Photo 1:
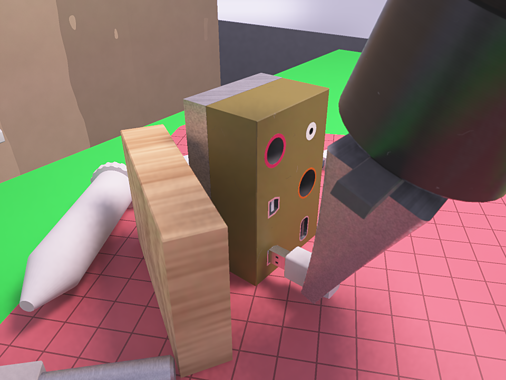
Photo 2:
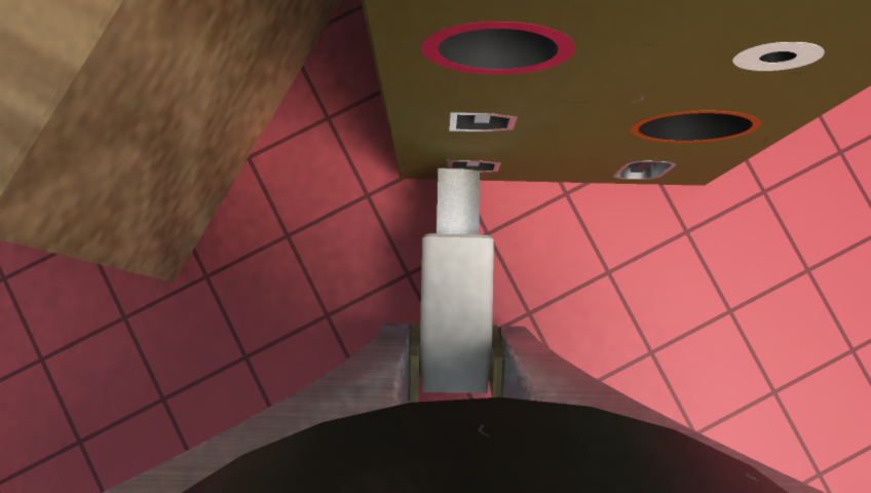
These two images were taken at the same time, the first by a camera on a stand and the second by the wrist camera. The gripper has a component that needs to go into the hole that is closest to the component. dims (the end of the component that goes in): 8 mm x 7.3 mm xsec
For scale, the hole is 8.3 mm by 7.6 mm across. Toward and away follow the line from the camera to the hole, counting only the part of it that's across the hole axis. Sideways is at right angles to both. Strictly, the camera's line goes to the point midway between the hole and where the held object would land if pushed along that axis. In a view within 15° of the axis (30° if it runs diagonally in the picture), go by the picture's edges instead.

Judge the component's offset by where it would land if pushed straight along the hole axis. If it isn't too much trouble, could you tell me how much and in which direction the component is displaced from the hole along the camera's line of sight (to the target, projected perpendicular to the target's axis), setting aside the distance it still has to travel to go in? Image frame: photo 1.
5 mm toward the camera
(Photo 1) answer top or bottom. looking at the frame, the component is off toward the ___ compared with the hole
top
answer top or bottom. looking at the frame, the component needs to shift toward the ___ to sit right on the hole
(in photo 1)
bottom
